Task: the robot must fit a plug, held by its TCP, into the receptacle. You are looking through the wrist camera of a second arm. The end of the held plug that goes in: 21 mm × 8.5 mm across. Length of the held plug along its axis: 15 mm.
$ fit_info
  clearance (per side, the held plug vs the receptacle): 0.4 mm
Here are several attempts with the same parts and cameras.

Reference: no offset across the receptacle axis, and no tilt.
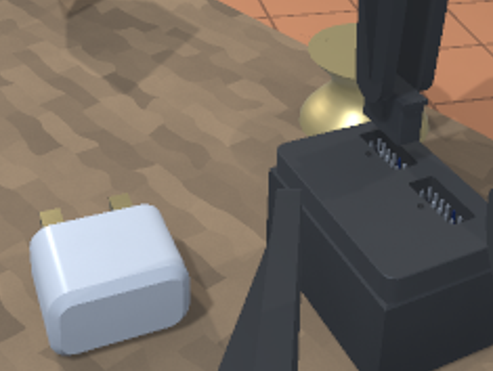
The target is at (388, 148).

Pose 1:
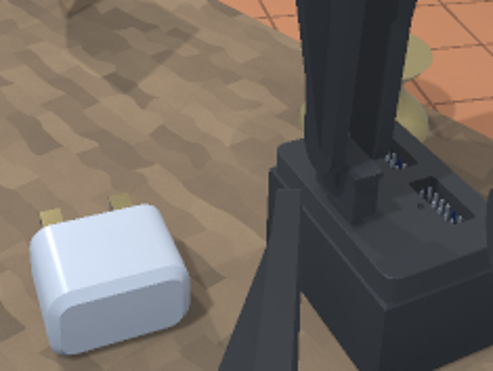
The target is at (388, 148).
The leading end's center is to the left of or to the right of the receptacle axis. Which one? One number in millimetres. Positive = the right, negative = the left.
-11.6

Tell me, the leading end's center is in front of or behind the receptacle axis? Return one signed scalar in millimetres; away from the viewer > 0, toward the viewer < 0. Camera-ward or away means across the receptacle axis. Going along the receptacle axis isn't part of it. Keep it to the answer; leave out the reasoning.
-30.8

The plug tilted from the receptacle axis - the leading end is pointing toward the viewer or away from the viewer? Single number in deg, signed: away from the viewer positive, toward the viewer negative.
2

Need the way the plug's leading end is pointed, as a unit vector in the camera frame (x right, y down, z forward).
[-0.06, 0.90, 0.43]
